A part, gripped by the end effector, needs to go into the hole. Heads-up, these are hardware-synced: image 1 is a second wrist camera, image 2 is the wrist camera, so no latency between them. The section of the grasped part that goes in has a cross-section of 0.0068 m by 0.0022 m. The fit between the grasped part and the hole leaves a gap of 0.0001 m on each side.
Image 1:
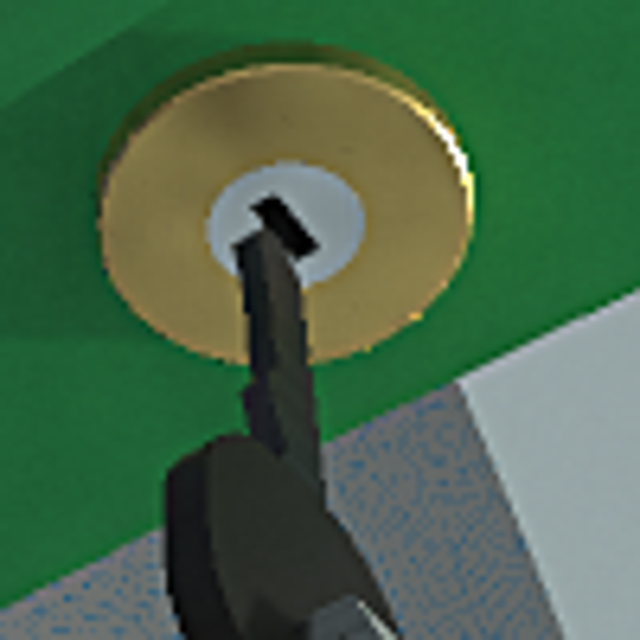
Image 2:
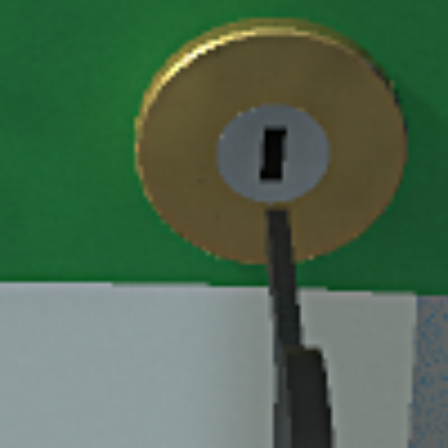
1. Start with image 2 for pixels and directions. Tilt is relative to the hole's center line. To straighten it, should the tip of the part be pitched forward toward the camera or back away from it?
The tip should be pitched back away from the camera.

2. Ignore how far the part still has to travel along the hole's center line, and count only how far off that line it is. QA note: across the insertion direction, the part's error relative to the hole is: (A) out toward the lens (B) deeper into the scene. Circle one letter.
B

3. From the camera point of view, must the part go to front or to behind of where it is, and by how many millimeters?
To front, 4.5 mm

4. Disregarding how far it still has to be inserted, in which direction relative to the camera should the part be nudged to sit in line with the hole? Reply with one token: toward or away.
toward
